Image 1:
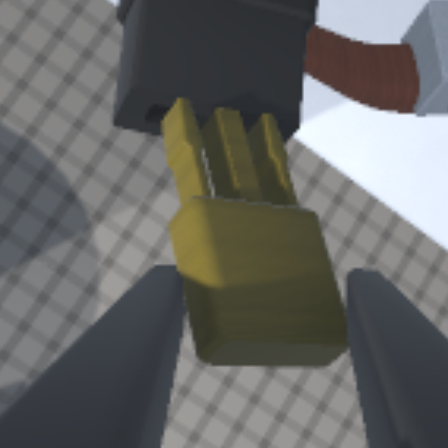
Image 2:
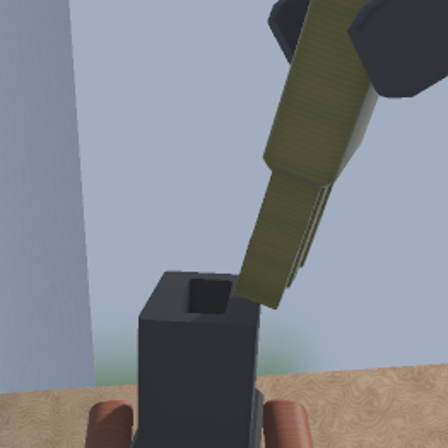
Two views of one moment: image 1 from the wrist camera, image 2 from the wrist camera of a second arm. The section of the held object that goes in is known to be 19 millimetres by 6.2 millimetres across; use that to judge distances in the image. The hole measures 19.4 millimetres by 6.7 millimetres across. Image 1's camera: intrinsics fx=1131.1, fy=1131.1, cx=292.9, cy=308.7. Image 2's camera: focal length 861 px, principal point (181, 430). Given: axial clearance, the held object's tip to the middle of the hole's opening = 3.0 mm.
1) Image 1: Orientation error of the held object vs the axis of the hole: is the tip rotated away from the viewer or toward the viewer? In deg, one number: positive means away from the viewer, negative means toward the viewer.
10
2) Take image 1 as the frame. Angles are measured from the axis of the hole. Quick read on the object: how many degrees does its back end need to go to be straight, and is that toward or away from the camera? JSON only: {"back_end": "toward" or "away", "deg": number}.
{"back_end": "away", "deg": 10}
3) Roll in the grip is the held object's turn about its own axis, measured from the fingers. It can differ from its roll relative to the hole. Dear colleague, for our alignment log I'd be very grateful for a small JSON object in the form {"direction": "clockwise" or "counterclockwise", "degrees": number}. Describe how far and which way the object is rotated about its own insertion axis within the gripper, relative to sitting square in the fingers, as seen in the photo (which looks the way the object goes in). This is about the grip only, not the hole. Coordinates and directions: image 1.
{"direction": "clockwise", "degrees": 30}
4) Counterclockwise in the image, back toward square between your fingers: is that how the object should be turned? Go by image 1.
Yes
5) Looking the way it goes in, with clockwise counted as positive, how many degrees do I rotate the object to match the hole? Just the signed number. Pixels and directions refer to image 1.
-12
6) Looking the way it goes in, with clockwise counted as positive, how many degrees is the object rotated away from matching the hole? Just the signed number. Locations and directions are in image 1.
+12
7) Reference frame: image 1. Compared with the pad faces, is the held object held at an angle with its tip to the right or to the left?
left
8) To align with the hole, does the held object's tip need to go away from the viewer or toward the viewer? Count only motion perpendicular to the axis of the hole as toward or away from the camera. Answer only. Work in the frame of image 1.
away
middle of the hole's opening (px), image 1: (205, 125)
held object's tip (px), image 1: (218, 118)
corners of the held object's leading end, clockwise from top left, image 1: (179, 97), (274, 114), (254, 138), (160, 122)
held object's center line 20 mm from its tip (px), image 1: (246, 227)
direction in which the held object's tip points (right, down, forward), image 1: [-0.23, -0.87, 0.42]
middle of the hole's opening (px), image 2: (206, 295)
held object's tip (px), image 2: (270, 277)
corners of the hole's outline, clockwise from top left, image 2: (189, 278), (233, 280), (224, 314), (174, 311)
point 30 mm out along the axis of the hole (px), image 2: (214, 67)
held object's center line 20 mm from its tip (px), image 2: (318, 140)
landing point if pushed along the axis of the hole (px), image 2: (269, 298)
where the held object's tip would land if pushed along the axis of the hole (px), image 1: (220, 101)
